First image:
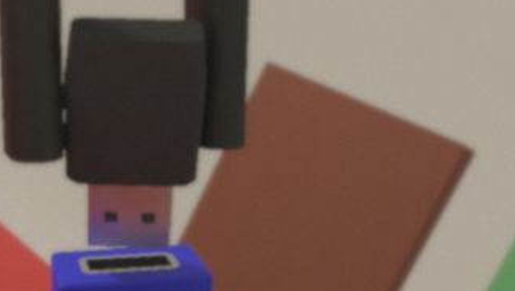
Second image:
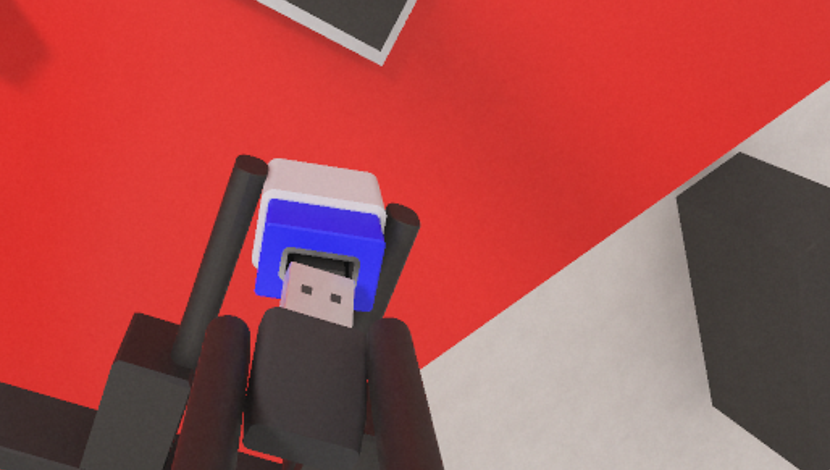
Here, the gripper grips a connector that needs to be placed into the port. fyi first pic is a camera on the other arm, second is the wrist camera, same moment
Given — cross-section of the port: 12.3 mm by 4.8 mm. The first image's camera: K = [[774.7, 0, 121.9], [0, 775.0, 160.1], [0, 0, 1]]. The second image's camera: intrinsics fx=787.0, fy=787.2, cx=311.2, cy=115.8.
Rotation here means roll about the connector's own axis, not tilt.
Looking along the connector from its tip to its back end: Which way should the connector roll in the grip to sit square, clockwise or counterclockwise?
Clockwise

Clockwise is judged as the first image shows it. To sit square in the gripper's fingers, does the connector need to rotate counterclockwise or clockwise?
Counterclockwise
